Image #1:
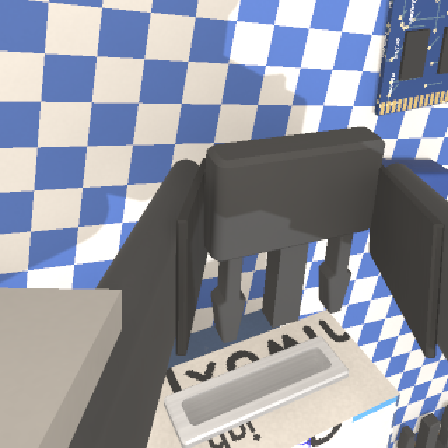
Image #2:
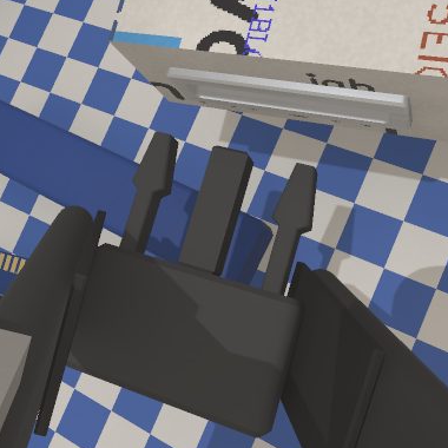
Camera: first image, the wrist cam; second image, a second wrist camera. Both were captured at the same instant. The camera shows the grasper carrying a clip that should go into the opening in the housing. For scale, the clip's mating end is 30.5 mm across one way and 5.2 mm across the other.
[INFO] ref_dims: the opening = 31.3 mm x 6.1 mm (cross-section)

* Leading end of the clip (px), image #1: (279, 317)
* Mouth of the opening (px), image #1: (260, 383)
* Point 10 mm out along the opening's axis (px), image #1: (262, 345)
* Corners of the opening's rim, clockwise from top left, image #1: (179, 401), (317, 345), (333, 366), (191, 427)
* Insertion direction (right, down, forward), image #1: [-0.05, 0.92, 0.40]
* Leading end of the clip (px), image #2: (234, 152)
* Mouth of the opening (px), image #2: (283, 103)
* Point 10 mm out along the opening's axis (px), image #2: (268, 165)
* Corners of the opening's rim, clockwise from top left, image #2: (183, 83), (389, 110), (391, 124), (195, 97)
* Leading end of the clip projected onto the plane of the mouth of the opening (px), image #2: (244, 112)
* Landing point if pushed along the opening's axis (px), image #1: (277, 343)
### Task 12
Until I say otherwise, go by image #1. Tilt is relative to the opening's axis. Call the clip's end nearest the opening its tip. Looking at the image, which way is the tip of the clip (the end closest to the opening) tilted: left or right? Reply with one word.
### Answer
left
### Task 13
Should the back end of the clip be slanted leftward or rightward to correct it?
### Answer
It should be slanted leftward.
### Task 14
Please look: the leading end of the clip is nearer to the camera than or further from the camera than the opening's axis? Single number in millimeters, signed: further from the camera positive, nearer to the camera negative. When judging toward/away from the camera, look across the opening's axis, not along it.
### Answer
11
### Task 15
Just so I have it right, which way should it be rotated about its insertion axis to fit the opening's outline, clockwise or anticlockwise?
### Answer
Anticlockwise
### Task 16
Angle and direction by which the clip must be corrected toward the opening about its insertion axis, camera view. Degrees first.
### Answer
4° counterclockwise
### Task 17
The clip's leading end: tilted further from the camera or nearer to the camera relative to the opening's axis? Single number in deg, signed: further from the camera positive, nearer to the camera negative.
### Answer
-1
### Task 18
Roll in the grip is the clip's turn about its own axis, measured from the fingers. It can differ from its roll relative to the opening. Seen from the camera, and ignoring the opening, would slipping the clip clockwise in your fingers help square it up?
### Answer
Yes
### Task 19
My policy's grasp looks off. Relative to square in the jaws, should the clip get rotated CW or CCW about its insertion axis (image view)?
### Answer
CW
